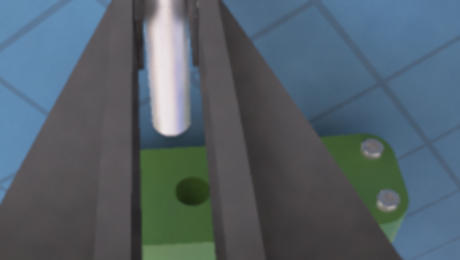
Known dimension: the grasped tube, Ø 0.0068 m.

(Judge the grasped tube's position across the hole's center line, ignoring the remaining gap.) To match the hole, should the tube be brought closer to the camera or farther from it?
Farther
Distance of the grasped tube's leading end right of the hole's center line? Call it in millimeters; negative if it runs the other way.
-3.7
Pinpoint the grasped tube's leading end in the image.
[171, 120]
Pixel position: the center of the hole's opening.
[192, 191]
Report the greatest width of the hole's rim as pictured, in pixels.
36 px
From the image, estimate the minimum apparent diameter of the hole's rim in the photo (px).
29 px
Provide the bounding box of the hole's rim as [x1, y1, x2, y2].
[174, 176, 210, 206]
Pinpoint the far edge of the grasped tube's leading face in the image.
[171, 106]
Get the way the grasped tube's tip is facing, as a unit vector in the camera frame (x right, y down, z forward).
[0.06, 0.78, 0.62]
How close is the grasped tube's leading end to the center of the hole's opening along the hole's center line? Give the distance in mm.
28.9 mm
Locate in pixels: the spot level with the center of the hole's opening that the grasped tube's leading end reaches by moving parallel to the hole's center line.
[176, 206]
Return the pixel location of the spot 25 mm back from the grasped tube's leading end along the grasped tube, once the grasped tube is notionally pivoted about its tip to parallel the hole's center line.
[165, 14]
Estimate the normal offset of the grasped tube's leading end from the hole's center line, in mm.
5.3 mm
